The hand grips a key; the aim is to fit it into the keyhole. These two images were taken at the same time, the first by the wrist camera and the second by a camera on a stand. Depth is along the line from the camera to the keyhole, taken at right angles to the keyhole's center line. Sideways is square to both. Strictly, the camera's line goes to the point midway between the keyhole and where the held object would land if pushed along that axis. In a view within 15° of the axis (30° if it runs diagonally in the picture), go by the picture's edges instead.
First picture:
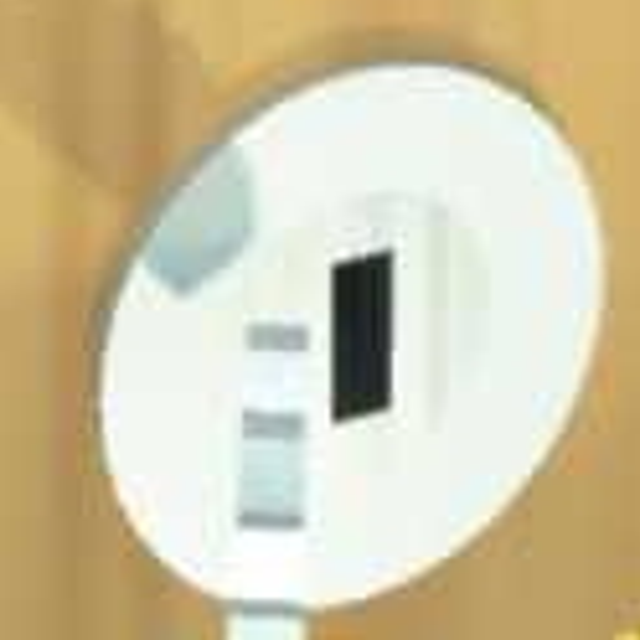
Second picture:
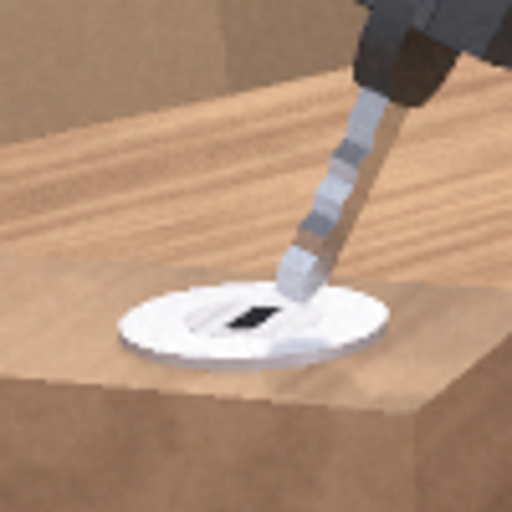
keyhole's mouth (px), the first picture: (362, 336)
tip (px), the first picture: (277, 341)
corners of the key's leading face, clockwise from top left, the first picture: (246, 321), (310, 325), (308, 361), (245, 357)
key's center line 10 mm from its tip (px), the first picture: (267, 574)
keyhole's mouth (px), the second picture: (252, 318)
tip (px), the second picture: (290, 298)
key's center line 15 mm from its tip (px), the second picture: (360, 151)
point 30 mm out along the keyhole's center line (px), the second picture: (236, 4)
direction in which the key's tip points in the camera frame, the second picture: [-0.41, 0.90, 0.17]
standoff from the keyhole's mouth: 3.3 mm
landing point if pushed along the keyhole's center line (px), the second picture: (292, 332)
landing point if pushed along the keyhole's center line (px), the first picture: (252, 295)
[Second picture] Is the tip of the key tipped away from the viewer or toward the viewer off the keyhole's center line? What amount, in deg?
8 degrees toward
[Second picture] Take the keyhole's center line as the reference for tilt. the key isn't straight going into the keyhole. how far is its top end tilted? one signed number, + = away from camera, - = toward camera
+8°
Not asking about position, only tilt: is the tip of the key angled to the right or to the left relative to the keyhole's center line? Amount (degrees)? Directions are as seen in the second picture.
28 degrees left
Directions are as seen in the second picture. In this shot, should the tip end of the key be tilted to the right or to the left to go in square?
It should be tilted to the right.
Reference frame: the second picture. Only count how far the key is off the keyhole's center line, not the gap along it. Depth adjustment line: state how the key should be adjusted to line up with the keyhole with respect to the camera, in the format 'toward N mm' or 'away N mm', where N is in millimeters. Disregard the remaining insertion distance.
away 5.2 mm
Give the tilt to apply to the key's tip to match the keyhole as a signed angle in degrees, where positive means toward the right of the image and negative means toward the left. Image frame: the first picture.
-28°
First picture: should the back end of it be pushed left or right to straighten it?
right
